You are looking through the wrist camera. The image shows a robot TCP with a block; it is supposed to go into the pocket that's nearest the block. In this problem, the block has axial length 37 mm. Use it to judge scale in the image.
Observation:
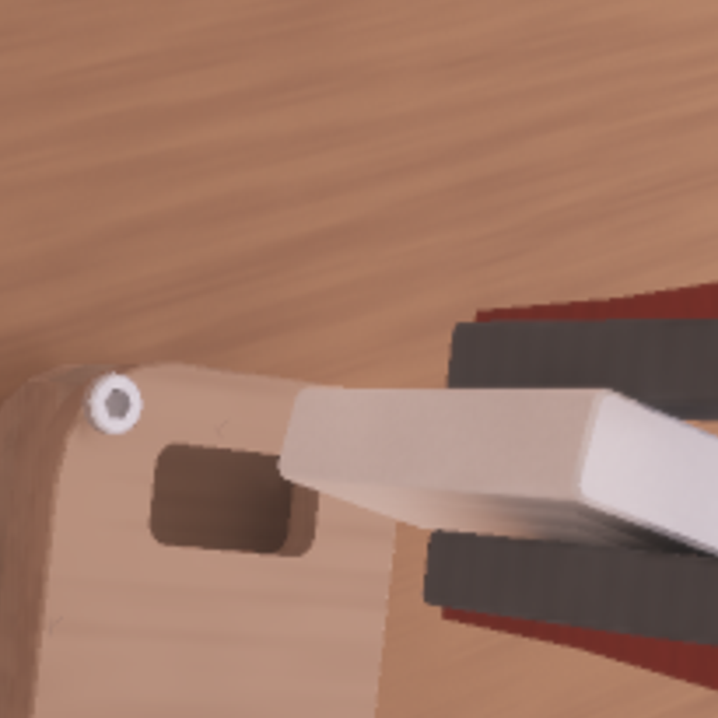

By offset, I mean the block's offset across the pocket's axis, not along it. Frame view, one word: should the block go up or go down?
down

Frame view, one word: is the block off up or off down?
up

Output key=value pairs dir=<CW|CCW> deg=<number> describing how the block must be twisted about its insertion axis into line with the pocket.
dir=CCW deg=11

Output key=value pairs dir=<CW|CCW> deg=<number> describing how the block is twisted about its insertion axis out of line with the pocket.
dir=CW deg=11

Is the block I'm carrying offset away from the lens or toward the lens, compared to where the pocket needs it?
It's offset toward the lens.

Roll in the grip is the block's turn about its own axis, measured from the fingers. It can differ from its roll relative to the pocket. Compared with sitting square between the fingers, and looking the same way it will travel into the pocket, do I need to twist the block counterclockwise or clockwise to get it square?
counterclockwise
